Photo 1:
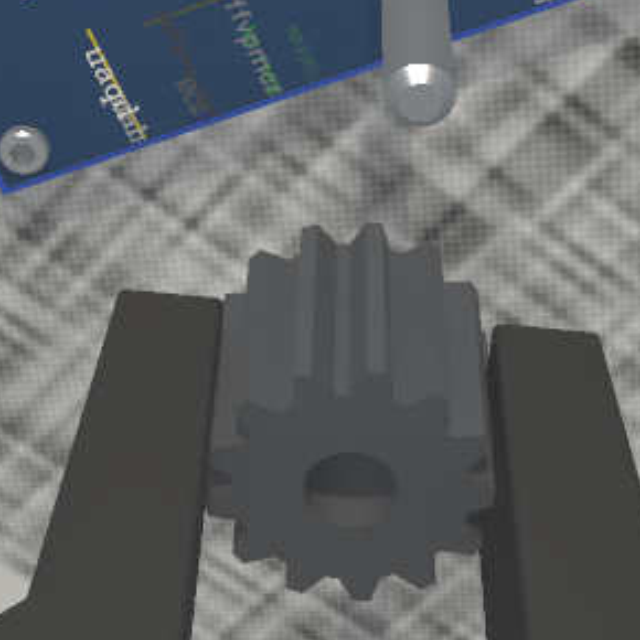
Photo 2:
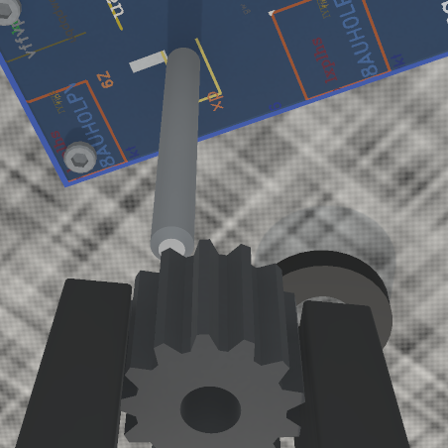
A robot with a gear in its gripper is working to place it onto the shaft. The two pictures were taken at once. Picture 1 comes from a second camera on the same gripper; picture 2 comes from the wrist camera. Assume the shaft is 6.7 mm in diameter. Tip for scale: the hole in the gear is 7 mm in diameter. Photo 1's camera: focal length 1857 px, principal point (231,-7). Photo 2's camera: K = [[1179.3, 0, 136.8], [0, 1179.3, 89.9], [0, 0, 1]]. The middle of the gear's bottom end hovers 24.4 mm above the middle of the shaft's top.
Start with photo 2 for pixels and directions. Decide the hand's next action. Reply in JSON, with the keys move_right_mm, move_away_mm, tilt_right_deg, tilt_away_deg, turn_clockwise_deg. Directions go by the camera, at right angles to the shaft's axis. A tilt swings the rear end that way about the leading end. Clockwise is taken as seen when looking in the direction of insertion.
{"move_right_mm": -5.8, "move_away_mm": 7.8, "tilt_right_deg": 0, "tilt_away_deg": 0, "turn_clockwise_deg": 0}
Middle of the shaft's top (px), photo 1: (420,102)
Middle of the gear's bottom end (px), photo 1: (352,331)
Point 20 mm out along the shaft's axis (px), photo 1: (427,225)
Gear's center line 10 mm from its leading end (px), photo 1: (351,411)
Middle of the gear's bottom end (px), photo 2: (211,309)
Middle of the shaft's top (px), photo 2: (171,249)
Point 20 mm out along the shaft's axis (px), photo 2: (166,333)
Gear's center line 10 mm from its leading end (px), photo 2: (211,360)
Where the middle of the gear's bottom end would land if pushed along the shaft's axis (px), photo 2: (212,207)
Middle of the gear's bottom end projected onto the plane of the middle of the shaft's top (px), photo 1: (353,172)
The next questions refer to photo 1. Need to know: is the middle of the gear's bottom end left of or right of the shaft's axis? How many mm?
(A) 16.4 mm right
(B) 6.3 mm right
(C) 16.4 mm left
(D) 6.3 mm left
D
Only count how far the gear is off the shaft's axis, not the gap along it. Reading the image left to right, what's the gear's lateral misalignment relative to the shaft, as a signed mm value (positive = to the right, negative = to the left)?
-6.3 mm
